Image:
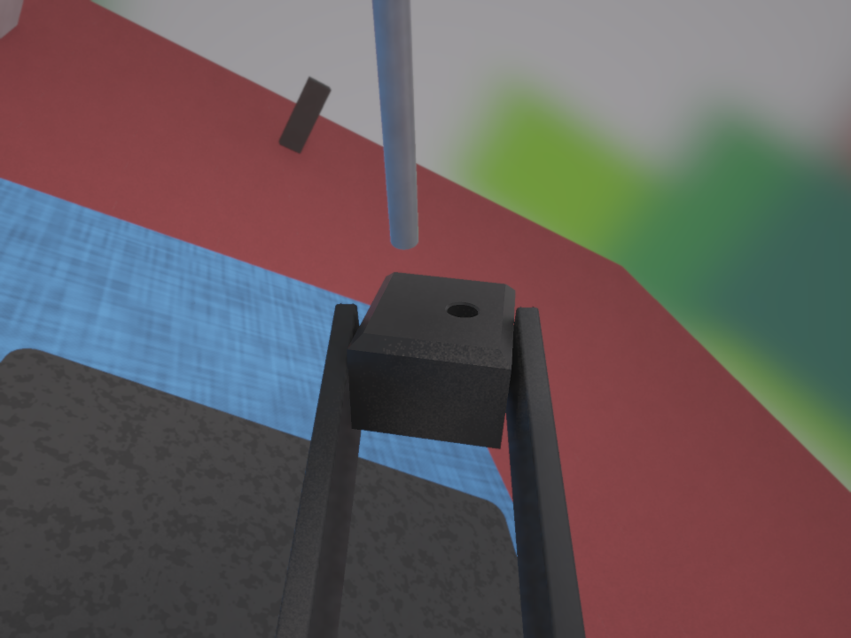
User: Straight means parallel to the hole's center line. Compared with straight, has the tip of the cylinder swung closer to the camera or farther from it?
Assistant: farther
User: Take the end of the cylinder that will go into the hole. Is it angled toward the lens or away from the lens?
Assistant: Away from the lens
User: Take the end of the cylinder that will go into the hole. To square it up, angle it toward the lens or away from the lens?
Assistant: Toward the lens
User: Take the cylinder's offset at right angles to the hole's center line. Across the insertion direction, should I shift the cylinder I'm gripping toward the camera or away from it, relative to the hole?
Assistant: I should shift it away from the camera.
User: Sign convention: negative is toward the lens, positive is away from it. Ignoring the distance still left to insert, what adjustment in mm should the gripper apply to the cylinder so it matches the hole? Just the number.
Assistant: 1
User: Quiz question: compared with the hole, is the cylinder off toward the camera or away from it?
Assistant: Toward it
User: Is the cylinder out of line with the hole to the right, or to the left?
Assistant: left
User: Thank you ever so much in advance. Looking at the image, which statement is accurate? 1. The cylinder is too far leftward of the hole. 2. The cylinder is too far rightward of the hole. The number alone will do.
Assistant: 1
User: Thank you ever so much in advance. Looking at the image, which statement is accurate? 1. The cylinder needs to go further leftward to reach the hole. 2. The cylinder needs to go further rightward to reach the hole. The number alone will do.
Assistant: 2
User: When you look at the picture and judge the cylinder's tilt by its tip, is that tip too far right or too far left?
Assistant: The tip is too far right.
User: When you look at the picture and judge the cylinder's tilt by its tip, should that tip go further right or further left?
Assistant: The tip should go further left.
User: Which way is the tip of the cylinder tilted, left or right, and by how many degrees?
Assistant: Right, 3 degrees
